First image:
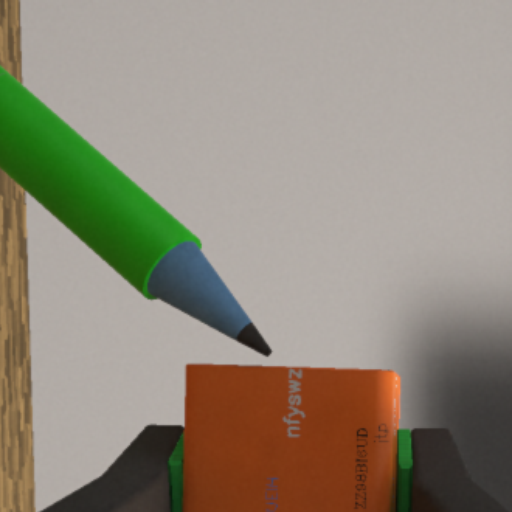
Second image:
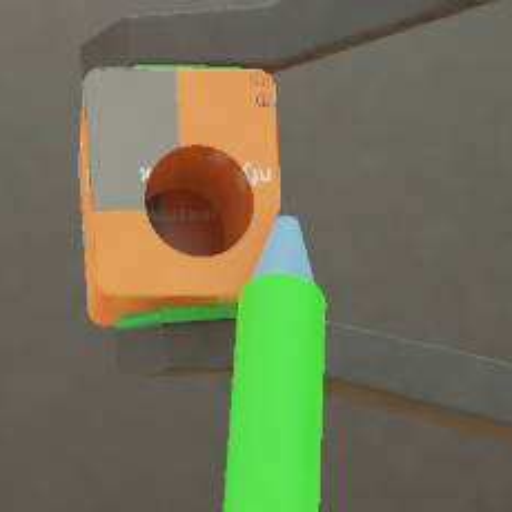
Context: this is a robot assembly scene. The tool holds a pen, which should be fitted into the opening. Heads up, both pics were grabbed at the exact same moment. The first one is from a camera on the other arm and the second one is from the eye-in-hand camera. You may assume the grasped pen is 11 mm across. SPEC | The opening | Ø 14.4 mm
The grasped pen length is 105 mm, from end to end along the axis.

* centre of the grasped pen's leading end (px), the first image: [269, 353]
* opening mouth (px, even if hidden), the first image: [282, 369]
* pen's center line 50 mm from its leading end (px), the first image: [14, 129]
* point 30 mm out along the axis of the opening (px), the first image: [287, 161]
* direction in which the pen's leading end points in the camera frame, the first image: [0.74, 0.65, -0.15]
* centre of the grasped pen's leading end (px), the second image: [287, 199]
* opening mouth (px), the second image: [199, 201]
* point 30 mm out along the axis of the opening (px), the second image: [221, 167]
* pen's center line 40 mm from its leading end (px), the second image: [275, 438]
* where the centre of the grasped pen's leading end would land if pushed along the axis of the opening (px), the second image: [286, 201]
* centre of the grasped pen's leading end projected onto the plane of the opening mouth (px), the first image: [269, 365]

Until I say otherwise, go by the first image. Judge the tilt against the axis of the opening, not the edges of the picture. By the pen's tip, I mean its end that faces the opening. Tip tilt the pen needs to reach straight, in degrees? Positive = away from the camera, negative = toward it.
+24°

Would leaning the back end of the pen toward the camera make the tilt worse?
No

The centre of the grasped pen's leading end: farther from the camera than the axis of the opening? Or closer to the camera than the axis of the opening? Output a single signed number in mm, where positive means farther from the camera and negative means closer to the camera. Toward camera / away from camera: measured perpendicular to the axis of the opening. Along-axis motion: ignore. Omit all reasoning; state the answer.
-11

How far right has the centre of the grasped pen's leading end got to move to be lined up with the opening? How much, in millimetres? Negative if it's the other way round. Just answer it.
2

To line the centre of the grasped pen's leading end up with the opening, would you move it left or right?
right

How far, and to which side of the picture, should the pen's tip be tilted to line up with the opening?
47° to the left
